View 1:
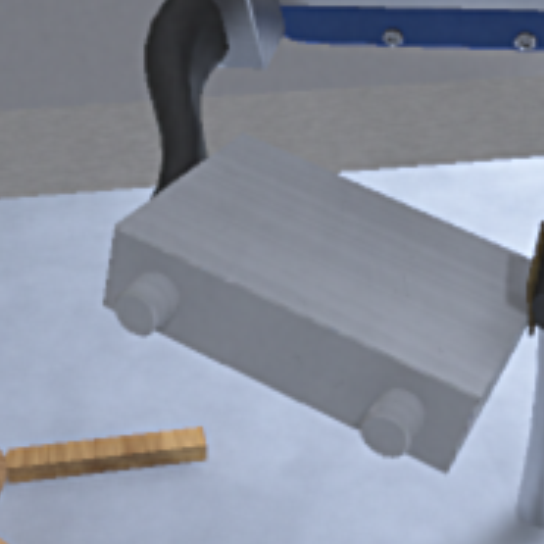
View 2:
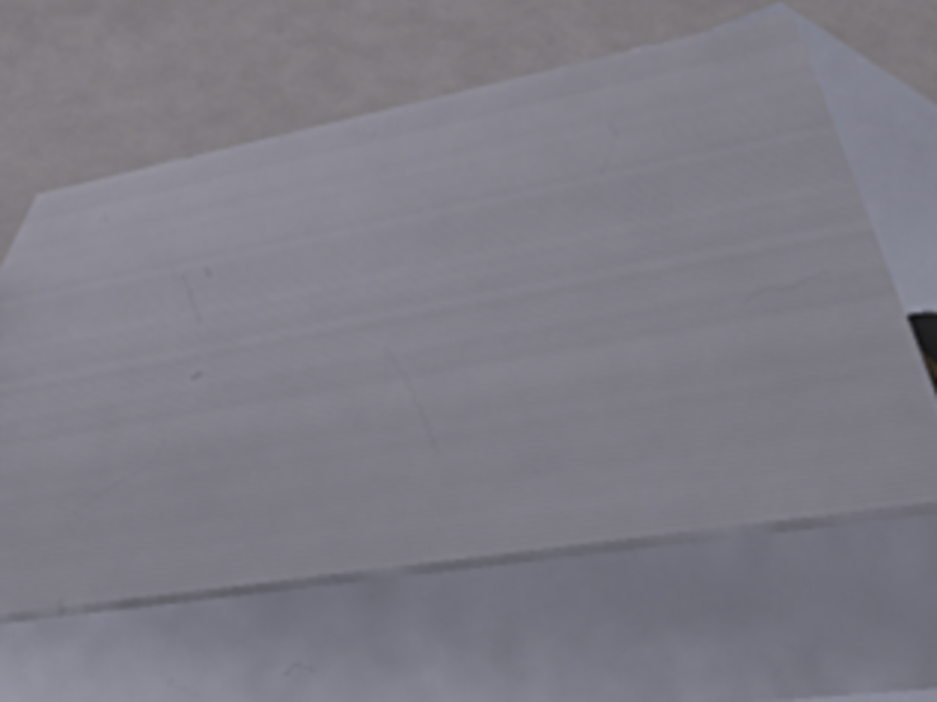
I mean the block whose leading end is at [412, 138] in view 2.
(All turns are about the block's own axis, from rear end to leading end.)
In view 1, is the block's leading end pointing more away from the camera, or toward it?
Toward

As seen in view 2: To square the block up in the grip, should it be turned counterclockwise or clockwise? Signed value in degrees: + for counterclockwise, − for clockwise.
-18

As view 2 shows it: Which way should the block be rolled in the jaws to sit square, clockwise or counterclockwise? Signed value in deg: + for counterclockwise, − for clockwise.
-18

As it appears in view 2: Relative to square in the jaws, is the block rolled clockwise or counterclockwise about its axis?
Counterclockwise
